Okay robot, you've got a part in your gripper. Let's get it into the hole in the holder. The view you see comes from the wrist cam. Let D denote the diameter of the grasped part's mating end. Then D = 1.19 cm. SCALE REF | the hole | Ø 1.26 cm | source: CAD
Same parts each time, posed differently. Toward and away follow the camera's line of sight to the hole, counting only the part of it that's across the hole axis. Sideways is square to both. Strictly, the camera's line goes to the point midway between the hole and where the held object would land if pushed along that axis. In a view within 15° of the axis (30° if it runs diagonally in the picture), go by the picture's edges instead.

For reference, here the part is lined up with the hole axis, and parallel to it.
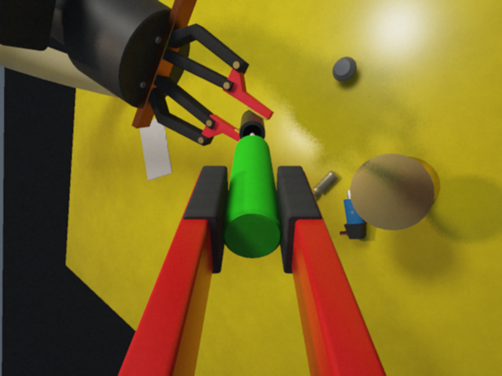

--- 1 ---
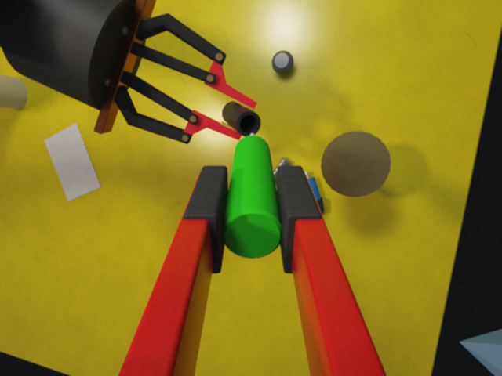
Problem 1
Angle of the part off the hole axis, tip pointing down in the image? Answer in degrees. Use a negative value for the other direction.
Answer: 0
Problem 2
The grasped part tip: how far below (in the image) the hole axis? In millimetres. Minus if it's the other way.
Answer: 5
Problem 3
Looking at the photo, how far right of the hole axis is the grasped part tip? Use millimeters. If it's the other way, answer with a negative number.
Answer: -1
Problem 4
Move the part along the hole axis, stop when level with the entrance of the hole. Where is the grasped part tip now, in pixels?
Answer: (248, 131)
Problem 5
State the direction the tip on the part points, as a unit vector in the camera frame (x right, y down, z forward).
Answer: [0.00, -0.46, 0.89]
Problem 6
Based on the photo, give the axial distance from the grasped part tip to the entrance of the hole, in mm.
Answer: 8

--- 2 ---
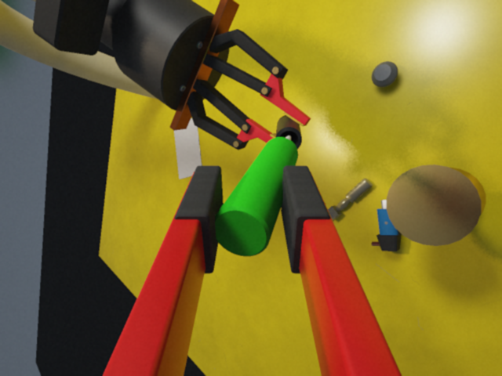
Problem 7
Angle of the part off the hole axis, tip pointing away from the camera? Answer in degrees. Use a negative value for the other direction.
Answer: 1
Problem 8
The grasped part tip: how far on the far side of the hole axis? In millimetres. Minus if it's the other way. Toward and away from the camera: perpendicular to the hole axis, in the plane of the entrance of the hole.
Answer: -2
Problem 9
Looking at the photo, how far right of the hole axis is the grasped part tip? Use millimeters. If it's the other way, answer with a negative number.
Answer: 0
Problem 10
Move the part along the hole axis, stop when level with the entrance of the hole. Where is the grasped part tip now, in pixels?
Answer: (289, 136)
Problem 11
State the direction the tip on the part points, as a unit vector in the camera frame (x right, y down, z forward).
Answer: [0.26, -0.44, 0.86]
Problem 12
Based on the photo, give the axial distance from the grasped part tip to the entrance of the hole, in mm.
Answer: 2

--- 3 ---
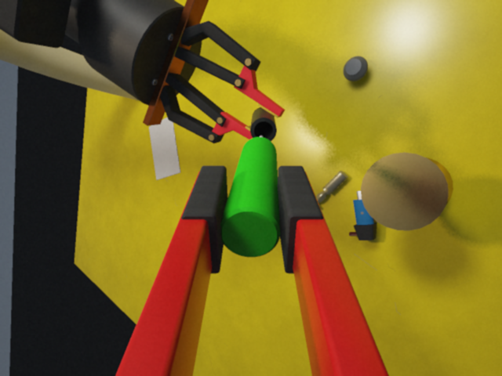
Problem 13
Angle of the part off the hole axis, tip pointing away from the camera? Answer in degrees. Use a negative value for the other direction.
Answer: 1
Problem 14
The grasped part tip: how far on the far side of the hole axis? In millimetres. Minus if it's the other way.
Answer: 4
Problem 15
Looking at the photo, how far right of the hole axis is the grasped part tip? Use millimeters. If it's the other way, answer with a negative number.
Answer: -2
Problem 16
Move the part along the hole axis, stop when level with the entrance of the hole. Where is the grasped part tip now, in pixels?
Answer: (261, 136)
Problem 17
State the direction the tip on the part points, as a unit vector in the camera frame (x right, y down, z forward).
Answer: [0.06, -0.44, 0.89]
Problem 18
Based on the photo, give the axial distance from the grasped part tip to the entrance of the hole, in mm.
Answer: 3

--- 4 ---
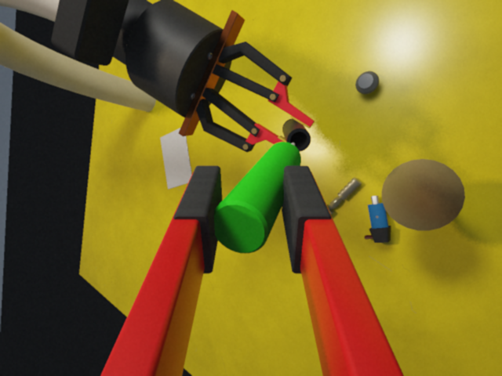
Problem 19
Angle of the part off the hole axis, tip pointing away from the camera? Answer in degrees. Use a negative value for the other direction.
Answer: 10
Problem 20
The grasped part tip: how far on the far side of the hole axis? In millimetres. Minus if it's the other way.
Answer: -6
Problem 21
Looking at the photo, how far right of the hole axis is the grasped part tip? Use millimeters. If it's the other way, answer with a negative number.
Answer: -5
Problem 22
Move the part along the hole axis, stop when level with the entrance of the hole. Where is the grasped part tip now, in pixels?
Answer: (289, 136)
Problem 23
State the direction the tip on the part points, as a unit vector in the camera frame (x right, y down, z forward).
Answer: [0.29, -0.38, 0.88]
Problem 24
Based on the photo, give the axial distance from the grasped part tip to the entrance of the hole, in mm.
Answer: 21

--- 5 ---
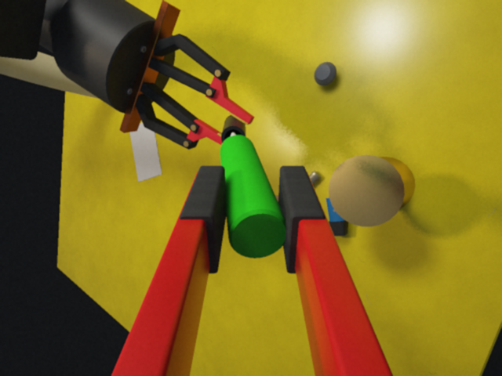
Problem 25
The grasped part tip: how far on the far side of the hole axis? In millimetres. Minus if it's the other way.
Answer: -7
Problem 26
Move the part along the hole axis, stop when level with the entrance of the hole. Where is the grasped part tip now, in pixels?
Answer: (233, 128)
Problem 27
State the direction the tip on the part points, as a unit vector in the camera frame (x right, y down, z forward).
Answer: [-0.14, -0.47, 0.87]
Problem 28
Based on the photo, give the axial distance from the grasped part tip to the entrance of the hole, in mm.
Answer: 13

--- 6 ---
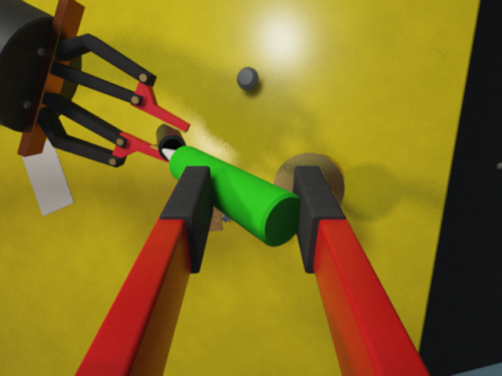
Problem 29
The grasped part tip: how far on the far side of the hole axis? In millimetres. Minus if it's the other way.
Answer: -1
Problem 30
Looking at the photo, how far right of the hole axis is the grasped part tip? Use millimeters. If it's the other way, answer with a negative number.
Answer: -5
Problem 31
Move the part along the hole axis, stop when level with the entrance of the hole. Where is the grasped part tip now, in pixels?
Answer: (163, 149)
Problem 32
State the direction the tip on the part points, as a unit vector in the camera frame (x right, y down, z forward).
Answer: [-0.60, -0.31, 0.74]
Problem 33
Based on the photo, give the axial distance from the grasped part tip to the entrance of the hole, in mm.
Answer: 3

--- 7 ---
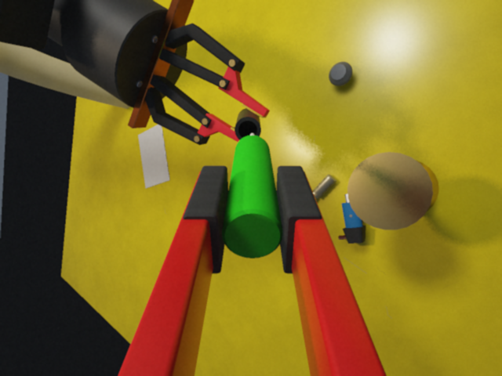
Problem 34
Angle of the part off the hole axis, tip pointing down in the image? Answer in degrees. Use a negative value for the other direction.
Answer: -3
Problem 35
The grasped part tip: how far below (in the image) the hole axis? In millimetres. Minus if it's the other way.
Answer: 3
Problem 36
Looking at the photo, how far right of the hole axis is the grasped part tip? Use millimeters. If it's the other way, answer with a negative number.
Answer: 3
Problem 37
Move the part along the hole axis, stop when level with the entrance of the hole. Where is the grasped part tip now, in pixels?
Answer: (252, 134)
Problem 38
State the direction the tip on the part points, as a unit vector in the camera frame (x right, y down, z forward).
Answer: [0.00, -0.46, 0.89]
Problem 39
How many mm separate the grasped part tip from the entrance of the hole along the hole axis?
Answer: Can't tell exactly when looking along the axis: probably 0 to 15 mm. A side view would help.
